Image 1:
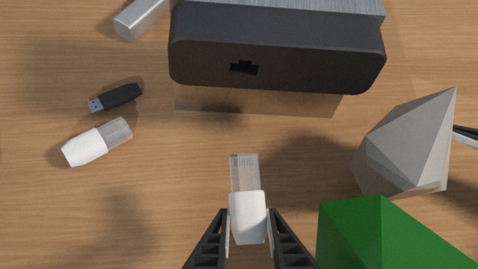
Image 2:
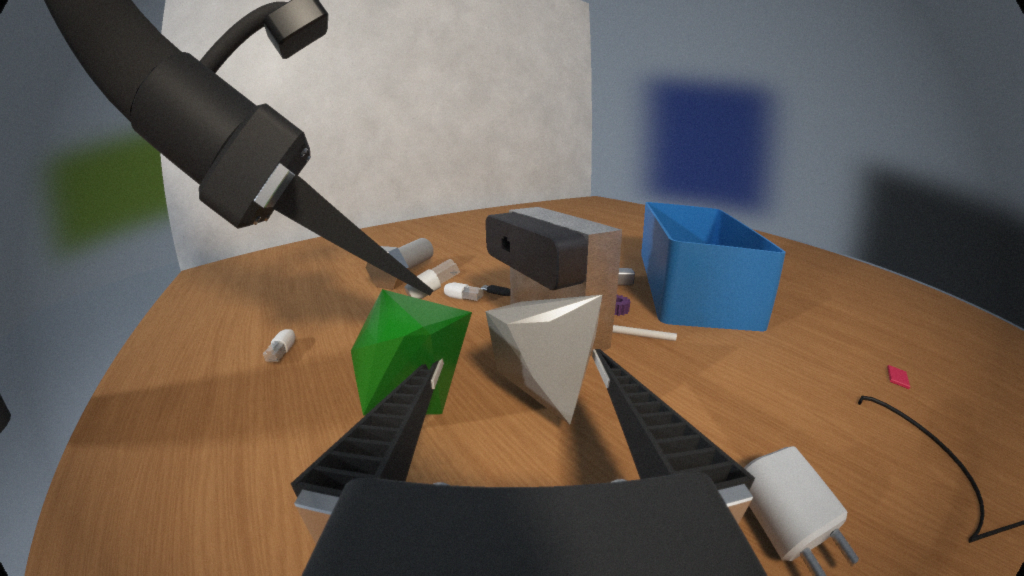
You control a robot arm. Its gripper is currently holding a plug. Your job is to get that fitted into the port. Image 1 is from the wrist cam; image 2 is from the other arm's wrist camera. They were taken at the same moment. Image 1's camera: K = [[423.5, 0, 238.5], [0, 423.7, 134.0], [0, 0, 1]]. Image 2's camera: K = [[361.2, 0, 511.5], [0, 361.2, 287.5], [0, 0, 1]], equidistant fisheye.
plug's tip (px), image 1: x=243, y=155
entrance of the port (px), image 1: x=244, y=69
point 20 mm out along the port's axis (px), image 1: x=244, y=107
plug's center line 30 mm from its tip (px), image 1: x=249, y=230
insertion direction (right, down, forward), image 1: [0.00, -0.86, 0.51]
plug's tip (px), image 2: x=454, y=266
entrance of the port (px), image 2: x=505, y=245
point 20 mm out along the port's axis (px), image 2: x=478, y=249
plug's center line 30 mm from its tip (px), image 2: x=415, y=290
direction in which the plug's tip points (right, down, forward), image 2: [0.77, -0.50, 0.39]
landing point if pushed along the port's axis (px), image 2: x=506, y=257
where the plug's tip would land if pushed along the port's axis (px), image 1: x=242, y=81
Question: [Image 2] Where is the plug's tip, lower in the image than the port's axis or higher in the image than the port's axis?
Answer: lower
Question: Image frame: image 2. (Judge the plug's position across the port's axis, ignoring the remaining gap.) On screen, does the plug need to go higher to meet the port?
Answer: Yes
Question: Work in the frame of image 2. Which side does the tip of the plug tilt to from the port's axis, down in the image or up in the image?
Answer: up
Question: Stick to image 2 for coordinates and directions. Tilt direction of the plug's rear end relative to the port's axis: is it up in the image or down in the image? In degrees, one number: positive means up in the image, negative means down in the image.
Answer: -19
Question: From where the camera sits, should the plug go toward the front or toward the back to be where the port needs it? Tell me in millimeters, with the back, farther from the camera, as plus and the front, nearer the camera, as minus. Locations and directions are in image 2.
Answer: -2.5 mm
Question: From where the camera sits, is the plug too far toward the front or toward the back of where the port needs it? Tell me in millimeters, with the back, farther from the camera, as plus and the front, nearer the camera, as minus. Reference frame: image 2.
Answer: +2.5 mm
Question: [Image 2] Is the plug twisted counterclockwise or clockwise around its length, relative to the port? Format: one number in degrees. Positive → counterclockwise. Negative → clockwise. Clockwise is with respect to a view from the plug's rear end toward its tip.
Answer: +6
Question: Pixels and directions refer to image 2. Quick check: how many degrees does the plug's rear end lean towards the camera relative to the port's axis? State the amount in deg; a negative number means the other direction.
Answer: 0
